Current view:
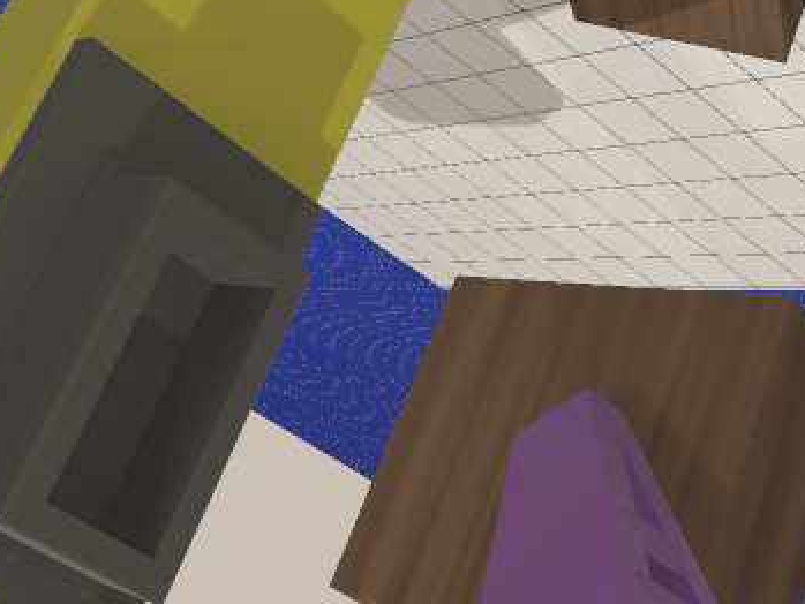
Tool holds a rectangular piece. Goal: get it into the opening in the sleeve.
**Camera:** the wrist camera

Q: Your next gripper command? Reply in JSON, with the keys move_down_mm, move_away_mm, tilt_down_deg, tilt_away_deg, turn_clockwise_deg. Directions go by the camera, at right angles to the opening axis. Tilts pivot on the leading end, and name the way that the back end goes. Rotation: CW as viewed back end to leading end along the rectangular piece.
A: {"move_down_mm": -1.1, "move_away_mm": -1.3, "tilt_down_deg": 0, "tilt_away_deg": 0, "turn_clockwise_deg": 0}
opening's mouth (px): (168, 388)
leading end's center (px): (436, 451)
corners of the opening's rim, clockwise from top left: (183, 223), (277, 288), (153, 559), (46, 502)
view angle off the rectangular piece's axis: 43°
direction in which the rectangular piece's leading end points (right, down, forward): [-0.60, 0.08, 0.79]
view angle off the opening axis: 33°
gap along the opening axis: 45.6 mm
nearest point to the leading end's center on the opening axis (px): (428, 437)
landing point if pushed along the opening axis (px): (176, 399)
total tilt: 0°
